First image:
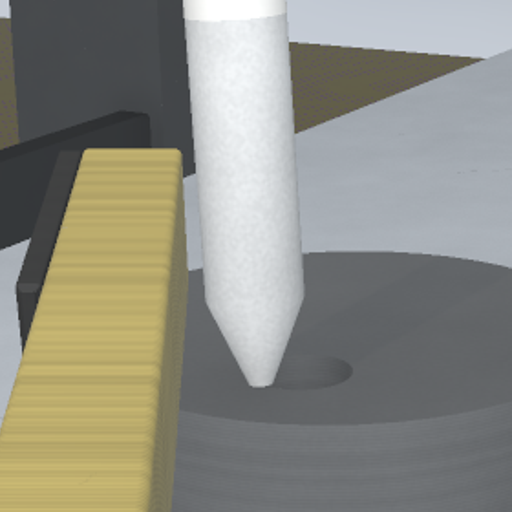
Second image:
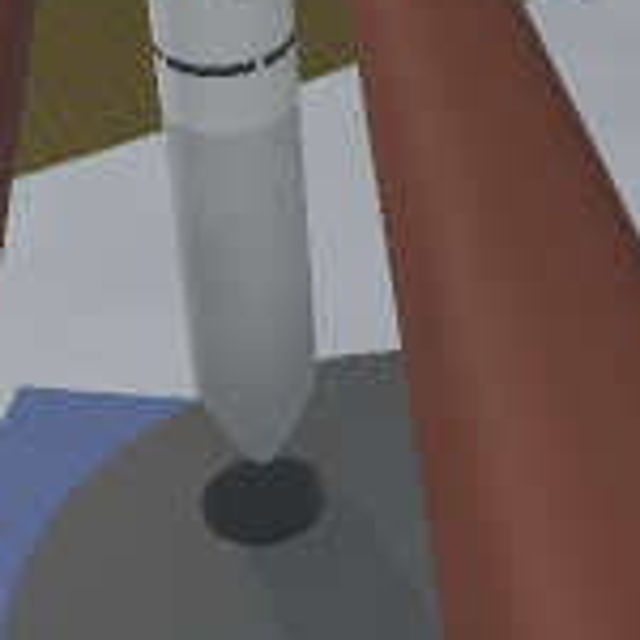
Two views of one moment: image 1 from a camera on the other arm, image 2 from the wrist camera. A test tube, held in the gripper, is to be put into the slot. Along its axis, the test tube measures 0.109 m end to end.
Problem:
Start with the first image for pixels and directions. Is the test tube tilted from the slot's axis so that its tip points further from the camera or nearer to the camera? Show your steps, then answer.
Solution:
Tip at (261, 383)
50 mm back along its center line: (237, 42)
If it were straight, that would be at (249, 44)
The difference has a component of 4.0 px further from the camera
At about 1.28 px/mm, that's 4.0 / 1.28 = 3.1 mm
Its tail end leans asin(3.1 / 50) = 4° that way, so its tip points nearer to the camera
=> nearer

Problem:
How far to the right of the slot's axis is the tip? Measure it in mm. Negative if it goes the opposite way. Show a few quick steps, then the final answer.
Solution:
Tip at (261, 383), slot at (303, 371)
Gap along the axis ≈ 0.3 mm
Pushed straight in, it lands at (261, 384)
Its miss has a component of 42.3 px to the left
Scale that way ≈ 6.79 px/mm
Offset = 42.3 / 6.79 = 6.2 mm
=> -6.2

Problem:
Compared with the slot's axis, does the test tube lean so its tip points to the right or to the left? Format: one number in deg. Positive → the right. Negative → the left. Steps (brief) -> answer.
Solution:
Tip at (261, 383)
50 mm back along its center line: (237, 42)
If it were straight, that would be at (249, 44)
The difference has a component of 11.6 px to the left
At about 7.18 px/mm, that's 11.6 / 7.18 = 1.6 mm
Its tail end leans asin(1.6 / 50) = 2° that way, so its tip points to the right
=> 2

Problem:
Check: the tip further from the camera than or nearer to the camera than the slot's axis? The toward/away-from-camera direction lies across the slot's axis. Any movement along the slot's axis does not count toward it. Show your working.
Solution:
The first image: tip at (261, 383), slot at (303, 371)
The second image: tip at (262, 452), slot at (264, 499)
Let g be the gap along the axis, d the offset away from the first image's camera, and s the offset to the right in the first image
s ≈ -6.2 mm
In the first image it looks -1.4 mm out along the axis: 0.94 g + 0.35 d = -1.4
In the second image it looks 5.8 mm out along the axis: 0.69 g - 0.5 d - 0.53 s = 5.8
Solving: g = 0.3 mm, d = -4.7 mm
=> nearer
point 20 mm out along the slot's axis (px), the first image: (299, 243)
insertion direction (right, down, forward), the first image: [0.02, 0.96, 0.26]
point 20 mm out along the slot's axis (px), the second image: (240, 381)
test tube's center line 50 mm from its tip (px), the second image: (232, 124)
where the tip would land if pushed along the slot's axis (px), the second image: (262, 454)

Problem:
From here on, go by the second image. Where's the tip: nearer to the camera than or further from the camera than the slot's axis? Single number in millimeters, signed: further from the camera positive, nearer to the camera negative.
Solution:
7.8

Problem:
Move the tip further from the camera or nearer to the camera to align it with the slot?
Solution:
nearer

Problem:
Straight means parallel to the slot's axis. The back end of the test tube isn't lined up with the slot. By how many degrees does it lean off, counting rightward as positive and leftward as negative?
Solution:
+4°
